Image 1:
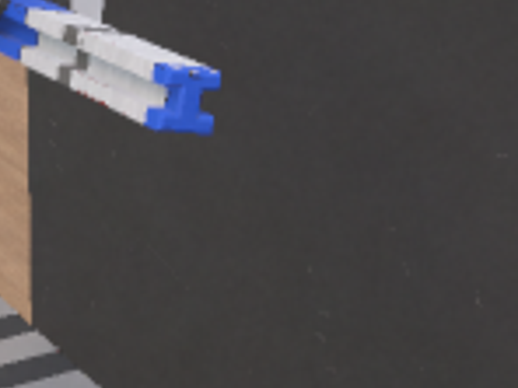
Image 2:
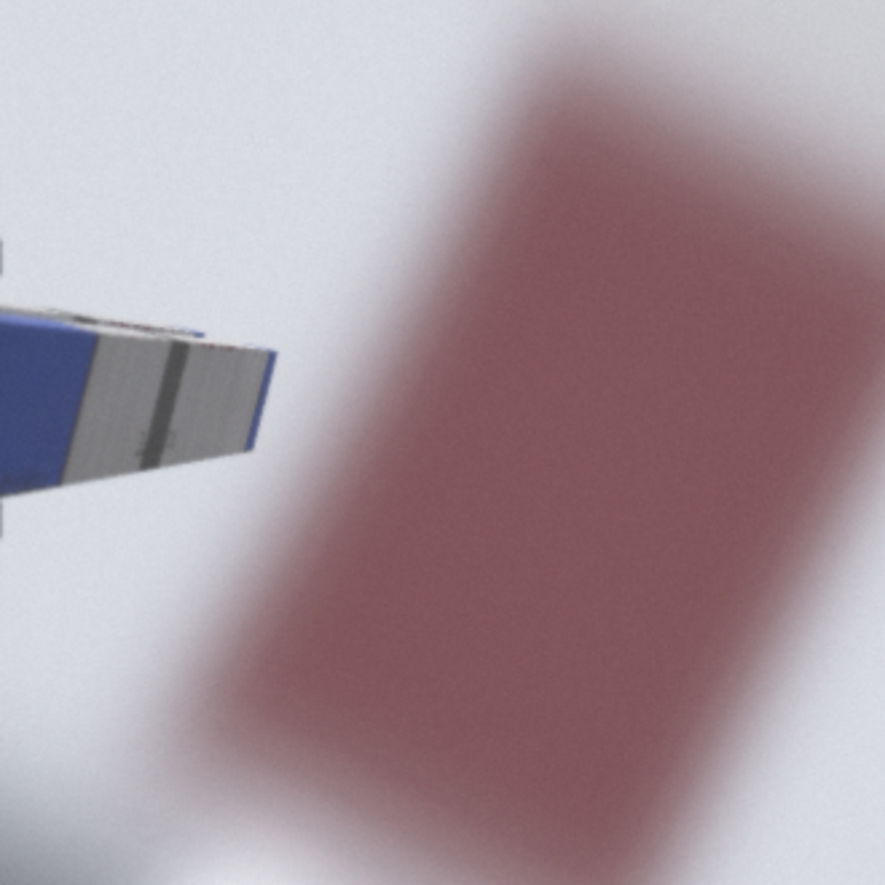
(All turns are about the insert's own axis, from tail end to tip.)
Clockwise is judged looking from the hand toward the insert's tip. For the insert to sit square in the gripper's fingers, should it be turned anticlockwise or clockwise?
anticlockwise
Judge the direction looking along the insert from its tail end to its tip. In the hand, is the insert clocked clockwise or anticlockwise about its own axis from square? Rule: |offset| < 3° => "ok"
clockwise
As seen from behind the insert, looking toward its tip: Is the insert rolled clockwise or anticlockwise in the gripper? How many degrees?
clockwise, 14°
